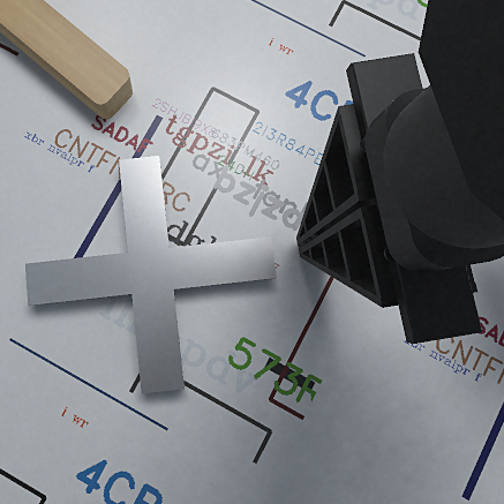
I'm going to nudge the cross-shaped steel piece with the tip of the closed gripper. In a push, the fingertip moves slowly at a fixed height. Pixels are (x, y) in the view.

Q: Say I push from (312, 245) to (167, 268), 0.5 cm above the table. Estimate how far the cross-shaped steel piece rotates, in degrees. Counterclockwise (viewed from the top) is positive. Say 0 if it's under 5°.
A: 0
